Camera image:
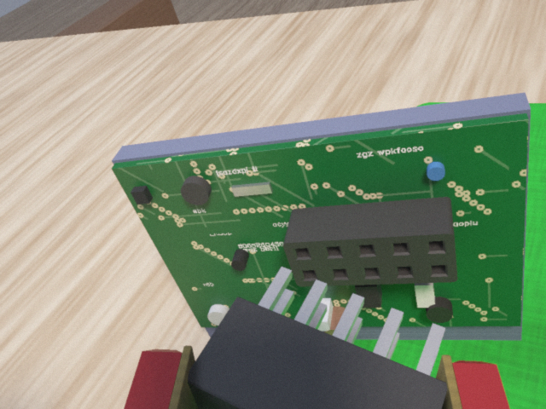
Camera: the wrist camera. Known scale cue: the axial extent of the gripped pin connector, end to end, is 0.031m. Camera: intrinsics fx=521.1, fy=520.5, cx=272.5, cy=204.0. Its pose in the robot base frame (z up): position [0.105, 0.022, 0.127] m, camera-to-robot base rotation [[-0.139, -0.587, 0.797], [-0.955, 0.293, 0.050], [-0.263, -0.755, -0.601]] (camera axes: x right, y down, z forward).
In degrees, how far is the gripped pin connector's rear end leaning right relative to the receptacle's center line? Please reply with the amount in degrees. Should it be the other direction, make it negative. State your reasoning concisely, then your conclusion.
Leading end at (357, 309)
20 mm back along its center line: (317, 395)
If it were straight, that would be at (349, 399)
The difference has a component of 32.9 px left
At about 5.6 px/mm, that's 32.9 / 5.6 = 5.9 mm
Its rear end leans asin(5.9 / 20) = 17° that way, so its leading end points right
Answer: -17
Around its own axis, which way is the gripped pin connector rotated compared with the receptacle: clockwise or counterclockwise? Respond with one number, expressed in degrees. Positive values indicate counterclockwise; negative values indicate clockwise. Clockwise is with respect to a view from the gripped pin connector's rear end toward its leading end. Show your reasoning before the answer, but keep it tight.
Across its leading end, its midline runs from (283, 280) to (441, 341)
Matched to the receptacle, that would run from (286, 291) to (442, 331)
So it's rolled about 13° clockwise
Answer: -13
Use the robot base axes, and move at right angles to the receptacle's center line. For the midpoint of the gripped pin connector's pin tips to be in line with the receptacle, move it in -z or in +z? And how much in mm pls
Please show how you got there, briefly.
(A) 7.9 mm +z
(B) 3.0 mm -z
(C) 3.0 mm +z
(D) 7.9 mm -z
Move right ≈ 1.6 mm, along [-0.33, -0.92, -0.21]
Move away from the camera ≈ 7.7 mm, along [0.07, 0.20, -0.98]
z: 1.6 × -0.21 + 7.7 × -0.98 = -7.9 mm
Answer: D
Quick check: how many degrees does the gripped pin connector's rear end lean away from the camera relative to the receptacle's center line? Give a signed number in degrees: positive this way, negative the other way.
+6
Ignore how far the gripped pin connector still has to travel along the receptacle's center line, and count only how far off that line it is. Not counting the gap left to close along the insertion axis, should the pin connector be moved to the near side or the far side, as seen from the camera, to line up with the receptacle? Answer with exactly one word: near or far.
far
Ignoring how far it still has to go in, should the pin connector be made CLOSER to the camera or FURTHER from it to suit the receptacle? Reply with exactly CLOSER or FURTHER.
FURTHER
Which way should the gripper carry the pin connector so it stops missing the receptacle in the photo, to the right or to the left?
It should carry it to the right.
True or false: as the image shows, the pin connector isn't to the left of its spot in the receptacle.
False
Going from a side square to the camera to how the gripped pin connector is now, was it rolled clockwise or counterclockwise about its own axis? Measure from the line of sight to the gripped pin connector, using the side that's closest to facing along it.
counterclockwise
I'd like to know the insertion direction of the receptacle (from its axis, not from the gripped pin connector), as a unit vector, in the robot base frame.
[0.94, -0.34, 0.00]
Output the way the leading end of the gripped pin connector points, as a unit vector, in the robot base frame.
[0.79, -0.61, 0.04]
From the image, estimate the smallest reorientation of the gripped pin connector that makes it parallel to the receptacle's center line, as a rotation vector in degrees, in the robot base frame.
[1, 2, 18]
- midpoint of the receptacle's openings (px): (368, 262)
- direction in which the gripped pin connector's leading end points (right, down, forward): [0.46, -0.67, 0.58]
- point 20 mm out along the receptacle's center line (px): (363, 330)
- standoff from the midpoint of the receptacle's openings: 20.6 mm
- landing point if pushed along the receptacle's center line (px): (363, 239)
